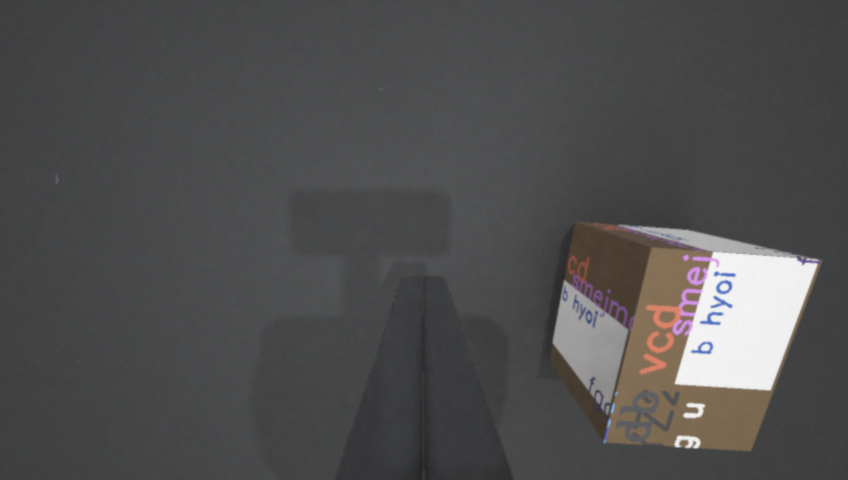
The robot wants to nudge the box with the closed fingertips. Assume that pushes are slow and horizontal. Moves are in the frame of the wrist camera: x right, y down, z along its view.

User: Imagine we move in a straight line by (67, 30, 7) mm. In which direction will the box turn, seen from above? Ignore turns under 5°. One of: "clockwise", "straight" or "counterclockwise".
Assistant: counterclockwise

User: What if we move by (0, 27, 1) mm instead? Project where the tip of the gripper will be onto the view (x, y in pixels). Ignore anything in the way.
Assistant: (422, 373)

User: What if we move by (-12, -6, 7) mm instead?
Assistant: (384, 260)

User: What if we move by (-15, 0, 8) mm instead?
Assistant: (375, 279)

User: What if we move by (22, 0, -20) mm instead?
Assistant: (515, 294)

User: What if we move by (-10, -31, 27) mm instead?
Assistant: (398, 193)

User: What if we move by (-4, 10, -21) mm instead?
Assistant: (404, 338)

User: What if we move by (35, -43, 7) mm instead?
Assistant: (532, 145)
